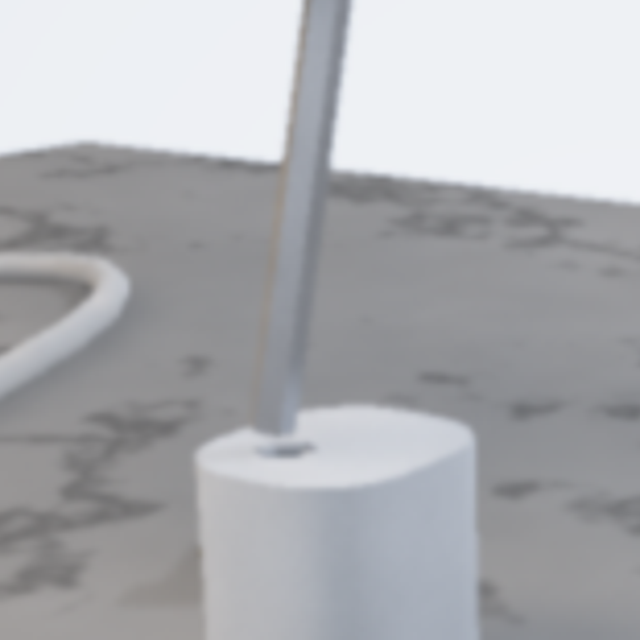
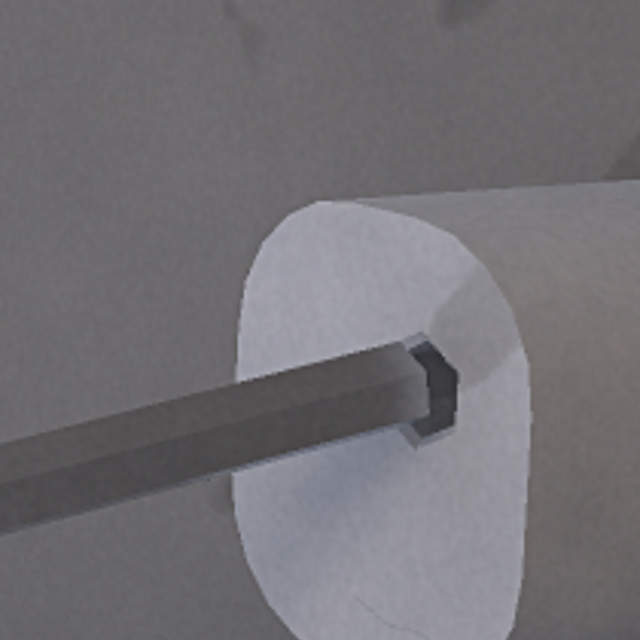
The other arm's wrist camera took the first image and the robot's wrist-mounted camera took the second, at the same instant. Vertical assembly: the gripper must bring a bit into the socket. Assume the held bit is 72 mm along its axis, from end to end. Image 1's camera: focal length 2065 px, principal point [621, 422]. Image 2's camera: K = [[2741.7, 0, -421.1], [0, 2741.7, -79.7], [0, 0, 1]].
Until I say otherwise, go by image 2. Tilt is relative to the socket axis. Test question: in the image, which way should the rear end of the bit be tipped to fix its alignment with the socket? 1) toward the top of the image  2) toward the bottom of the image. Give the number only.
1

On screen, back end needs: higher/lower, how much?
Higher, 7.0°

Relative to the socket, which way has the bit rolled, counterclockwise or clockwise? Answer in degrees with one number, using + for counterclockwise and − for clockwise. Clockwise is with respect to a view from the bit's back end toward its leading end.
-0.2

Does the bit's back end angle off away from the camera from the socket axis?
yes

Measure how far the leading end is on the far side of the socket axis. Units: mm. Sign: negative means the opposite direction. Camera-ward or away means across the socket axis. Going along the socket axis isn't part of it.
-1

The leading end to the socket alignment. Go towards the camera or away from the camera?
away
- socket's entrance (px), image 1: [285, 449]
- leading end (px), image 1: [270, 431]
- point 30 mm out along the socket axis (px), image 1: [273, 196]
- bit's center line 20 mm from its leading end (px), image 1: [293, 263]
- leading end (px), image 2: [406, 382]
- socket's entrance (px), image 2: [418, 390]
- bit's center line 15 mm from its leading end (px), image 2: [213, 433]
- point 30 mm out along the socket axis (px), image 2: [47, 432]
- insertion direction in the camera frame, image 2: [0.89, -0.01, 0.45]
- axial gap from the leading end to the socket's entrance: 2 mm
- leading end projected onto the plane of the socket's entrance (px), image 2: [432, 379]
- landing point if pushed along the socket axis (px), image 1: [271, 449]
